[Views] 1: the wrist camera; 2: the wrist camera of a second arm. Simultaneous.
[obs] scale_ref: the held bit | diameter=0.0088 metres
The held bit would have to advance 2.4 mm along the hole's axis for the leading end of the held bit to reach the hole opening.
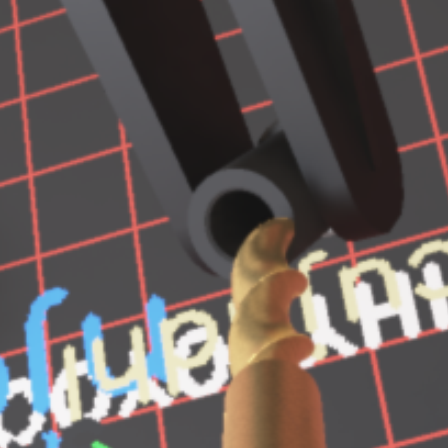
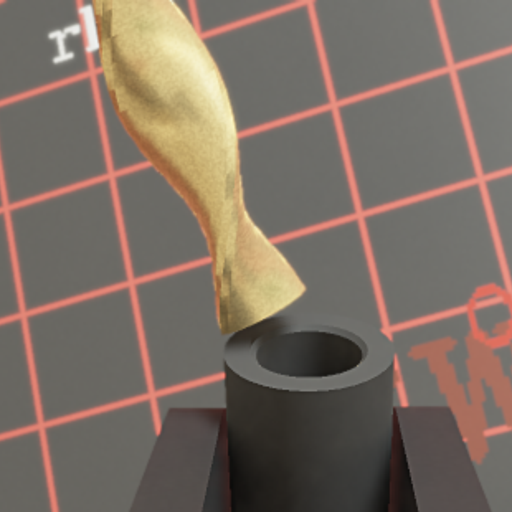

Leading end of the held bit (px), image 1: (268, 246)
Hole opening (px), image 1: (241, 227)
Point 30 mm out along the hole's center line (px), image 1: (136, 305)
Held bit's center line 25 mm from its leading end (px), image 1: (270, 309)
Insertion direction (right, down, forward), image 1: [0.35, -0.43, 0.83]
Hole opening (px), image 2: (309, 349)
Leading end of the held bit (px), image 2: (263, 310)
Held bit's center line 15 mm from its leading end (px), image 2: (192, 148)
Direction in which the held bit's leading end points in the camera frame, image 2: [0.37, 0.83, 0.41]
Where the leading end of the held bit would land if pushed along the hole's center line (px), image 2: (264, 335)
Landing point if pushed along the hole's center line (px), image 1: (276, 240)

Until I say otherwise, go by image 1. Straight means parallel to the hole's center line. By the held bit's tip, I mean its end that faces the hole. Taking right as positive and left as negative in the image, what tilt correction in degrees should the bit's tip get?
22°

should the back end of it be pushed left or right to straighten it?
left

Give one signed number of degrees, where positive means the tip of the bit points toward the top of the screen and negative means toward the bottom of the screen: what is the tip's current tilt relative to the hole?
-3

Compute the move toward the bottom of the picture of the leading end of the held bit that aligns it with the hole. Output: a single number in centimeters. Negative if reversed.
-0.12

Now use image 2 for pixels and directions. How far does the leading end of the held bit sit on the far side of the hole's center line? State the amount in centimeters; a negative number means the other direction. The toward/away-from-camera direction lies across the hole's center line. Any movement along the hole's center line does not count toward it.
0.28
